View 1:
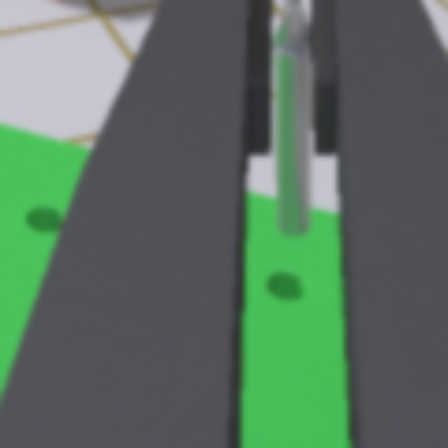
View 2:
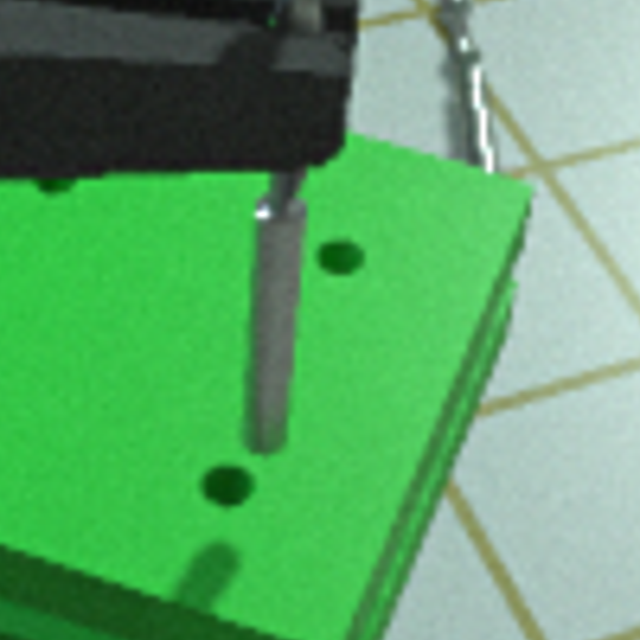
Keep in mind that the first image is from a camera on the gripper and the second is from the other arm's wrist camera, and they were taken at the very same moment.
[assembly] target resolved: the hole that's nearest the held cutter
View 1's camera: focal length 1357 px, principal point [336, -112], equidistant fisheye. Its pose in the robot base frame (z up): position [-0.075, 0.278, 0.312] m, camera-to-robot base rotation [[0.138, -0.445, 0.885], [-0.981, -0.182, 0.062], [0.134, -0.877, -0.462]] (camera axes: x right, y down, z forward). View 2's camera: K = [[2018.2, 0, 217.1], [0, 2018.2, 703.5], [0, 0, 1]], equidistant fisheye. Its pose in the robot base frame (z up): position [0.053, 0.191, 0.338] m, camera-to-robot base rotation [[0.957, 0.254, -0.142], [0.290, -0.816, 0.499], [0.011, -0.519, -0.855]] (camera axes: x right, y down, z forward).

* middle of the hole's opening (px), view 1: [287, 285]
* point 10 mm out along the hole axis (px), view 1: [298, 215]
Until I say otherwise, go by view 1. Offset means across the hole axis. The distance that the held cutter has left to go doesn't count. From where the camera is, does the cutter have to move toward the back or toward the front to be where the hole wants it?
front
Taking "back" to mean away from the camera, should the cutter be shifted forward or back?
forward
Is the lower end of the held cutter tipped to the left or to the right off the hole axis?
right
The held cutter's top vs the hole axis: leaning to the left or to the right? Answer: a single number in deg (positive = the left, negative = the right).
7
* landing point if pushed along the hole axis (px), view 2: [261, 488]
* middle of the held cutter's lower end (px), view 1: [293, 228]
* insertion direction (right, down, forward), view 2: [-0.01, 0.52, 0.85]
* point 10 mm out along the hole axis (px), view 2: [229, 403]
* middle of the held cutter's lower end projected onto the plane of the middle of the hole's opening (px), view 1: [287, 268]
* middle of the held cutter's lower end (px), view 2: [263, 442]
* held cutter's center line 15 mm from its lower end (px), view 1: [292, 112]
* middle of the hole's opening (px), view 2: [227, 485]
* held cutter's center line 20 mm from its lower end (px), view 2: [279, 238]
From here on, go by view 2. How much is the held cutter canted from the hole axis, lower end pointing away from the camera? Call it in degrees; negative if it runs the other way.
-7
